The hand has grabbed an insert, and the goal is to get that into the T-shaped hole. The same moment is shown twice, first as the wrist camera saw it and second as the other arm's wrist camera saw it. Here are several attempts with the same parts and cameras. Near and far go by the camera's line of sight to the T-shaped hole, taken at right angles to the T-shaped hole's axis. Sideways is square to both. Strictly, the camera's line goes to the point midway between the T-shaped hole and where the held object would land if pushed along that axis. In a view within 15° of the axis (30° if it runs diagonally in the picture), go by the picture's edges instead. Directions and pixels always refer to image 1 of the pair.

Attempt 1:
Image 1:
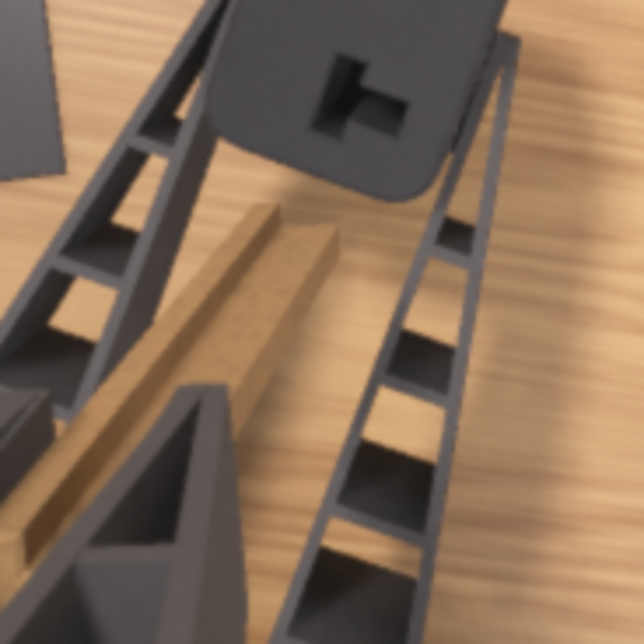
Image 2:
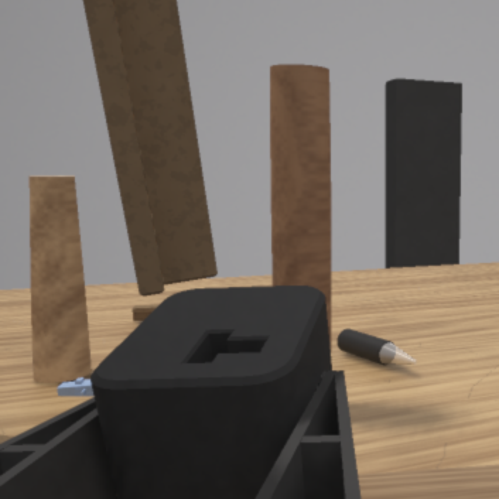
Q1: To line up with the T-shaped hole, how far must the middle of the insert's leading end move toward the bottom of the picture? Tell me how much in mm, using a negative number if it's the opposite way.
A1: -12

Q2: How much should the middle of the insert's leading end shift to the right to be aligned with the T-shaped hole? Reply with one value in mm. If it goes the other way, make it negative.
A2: 5

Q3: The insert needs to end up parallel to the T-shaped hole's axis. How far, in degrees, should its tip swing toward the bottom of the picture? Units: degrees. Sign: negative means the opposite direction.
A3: 0.0
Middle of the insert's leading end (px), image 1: (299, 240)
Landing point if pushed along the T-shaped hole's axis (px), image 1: (325, 201)

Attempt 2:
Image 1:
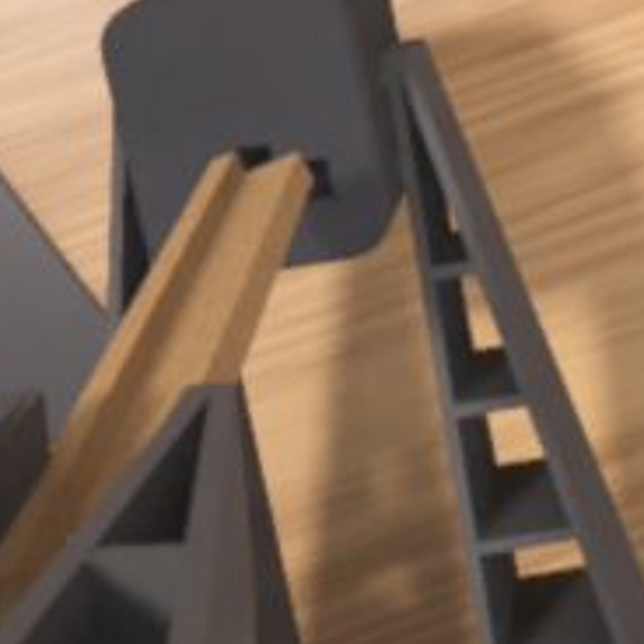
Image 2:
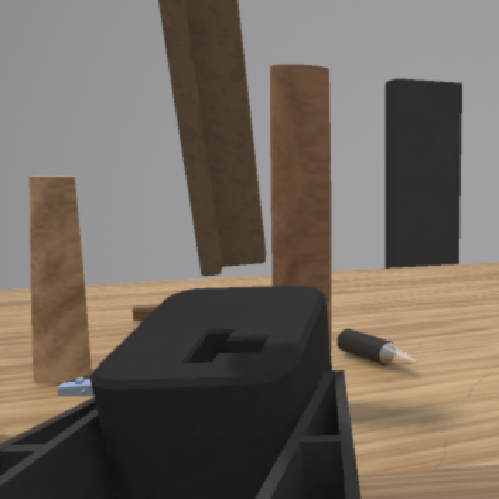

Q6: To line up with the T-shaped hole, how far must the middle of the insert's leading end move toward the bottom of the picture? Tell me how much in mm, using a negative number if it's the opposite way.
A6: 4

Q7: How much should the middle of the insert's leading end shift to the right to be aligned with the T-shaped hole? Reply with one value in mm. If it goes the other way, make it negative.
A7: -1

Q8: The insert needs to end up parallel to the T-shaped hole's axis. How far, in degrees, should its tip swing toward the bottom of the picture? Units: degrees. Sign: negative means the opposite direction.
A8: 4.3
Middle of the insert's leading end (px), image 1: (268, 179)
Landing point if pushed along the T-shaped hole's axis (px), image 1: (290, 149)

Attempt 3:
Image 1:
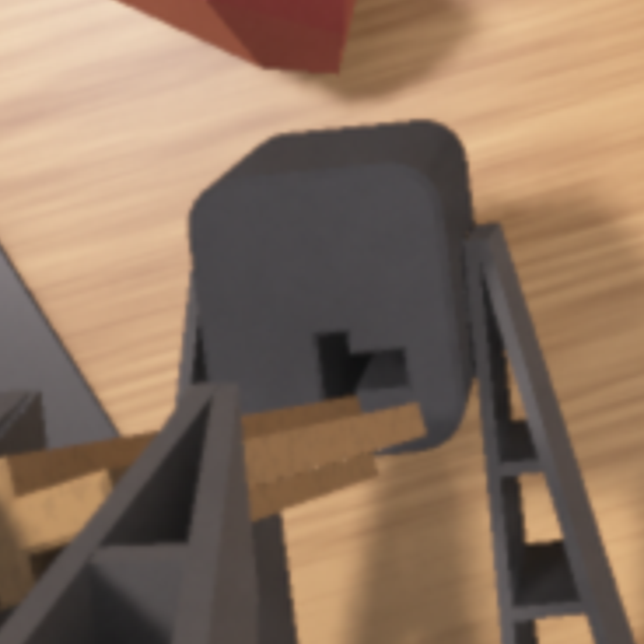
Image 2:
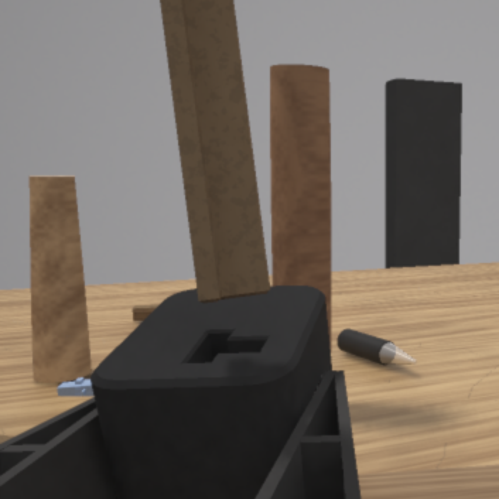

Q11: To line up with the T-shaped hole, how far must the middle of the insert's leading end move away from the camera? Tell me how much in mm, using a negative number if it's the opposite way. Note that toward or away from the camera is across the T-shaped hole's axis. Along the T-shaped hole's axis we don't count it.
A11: -1

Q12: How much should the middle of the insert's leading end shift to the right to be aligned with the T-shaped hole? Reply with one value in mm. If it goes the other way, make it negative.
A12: -5

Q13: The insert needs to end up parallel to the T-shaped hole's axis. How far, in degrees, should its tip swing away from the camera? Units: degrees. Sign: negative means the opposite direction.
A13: -12.5
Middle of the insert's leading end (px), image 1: (384, 430)
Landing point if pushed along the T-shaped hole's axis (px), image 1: (397, 400)

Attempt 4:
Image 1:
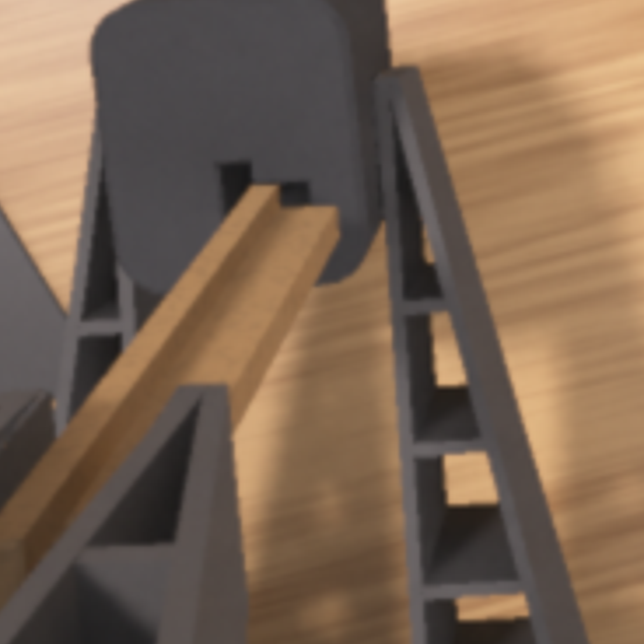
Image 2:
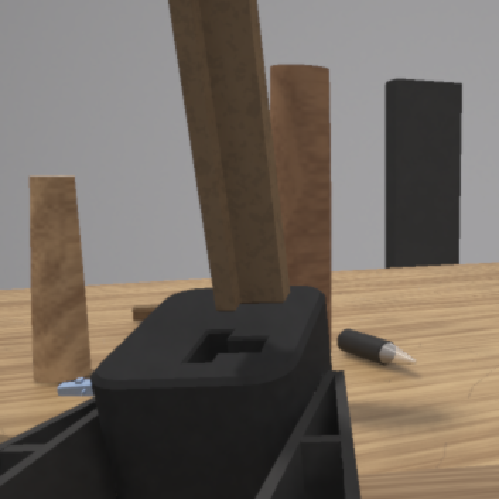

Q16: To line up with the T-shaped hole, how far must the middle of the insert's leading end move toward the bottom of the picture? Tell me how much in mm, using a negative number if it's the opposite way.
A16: 0

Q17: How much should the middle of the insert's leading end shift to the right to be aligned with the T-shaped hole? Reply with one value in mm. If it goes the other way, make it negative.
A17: -5

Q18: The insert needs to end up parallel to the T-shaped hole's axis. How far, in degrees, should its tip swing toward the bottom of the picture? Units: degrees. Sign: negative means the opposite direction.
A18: 0.7
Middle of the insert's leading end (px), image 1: (297, 221)
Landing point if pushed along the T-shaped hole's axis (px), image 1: (310, 202)

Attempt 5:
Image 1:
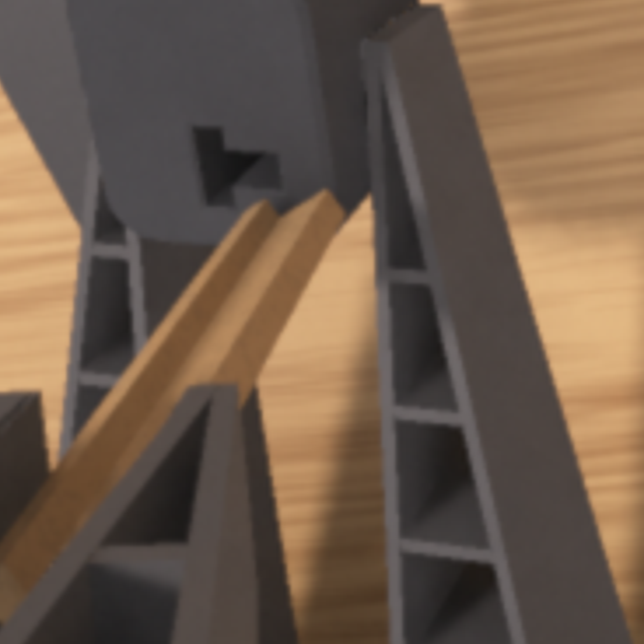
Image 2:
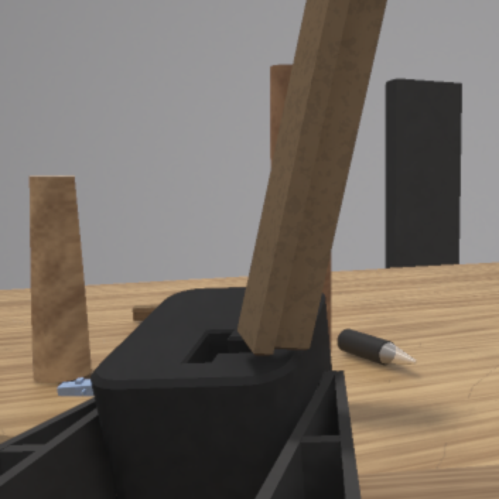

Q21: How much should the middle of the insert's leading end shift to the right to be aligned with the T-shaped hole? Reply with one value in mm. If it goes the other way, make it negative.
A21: -9

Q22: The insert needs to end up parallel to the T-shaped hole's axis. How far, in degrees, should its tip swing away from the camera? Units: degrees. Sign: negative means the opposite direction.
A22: -18.7
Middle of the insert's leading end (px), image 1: (303, 221)
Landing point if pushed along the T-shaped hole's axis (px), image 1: (311, 213)
